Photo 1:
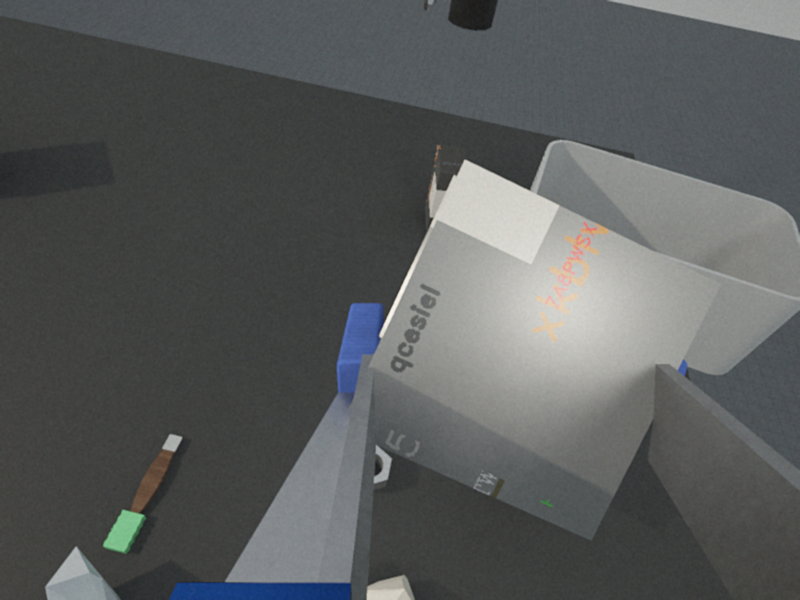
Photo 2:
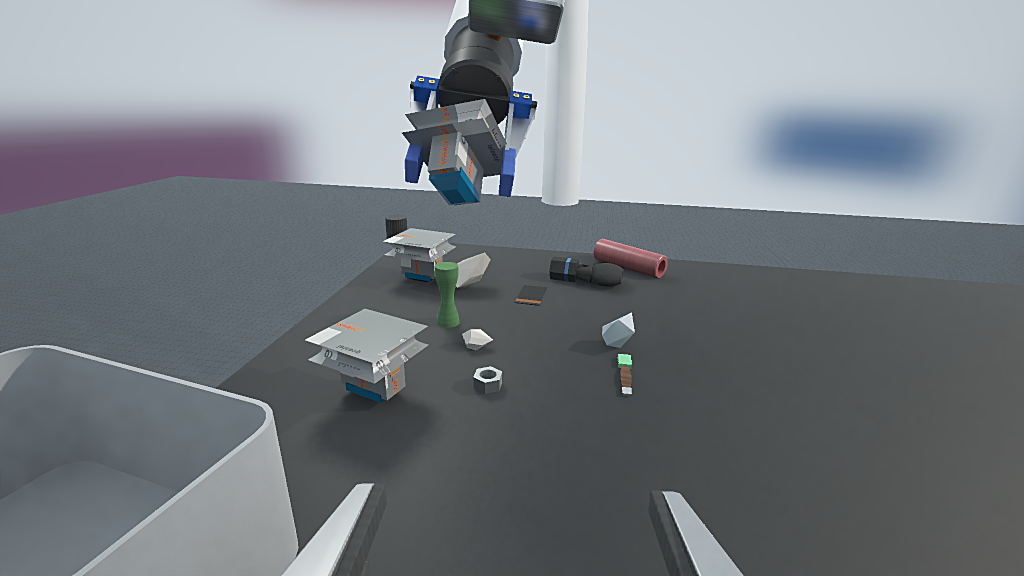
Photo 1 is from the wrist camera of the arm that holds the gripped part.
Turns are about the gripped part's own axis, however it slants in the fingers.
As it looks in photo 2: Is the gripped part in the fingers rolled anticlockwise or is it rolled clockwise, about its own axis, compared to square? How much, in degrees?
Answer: 25 deg anticlockwise
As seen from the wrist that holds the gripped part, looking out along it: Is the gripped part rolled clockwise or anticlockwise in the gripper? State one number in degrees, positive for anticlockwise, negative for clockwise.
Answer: -25
